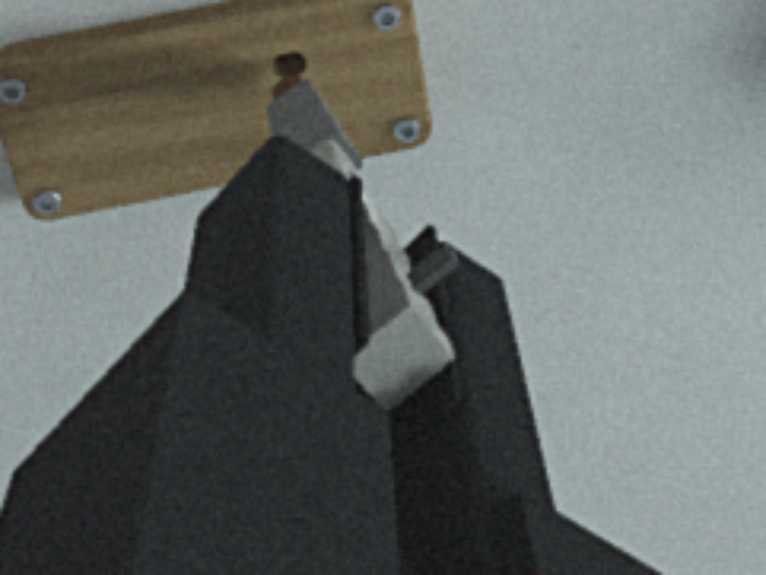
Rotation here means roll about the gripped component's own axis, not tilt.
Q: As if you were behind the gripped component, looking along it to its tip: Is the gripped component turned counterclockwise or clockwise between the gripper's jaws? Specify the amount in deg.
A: clockwise, 17 degrees

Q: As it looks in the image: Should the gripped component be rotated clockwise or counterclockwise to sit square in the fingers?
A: counterclockwise

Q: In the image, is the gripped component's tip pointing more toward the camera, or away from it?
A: away

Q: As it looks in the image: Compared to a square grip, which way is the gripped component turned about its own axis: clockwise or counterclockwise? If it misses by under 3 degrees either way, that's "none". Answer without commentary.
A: clockwise

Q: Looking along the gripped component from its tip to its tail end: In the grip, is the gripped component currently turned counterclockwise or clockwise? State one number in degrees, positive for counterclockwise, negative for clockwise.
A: 17
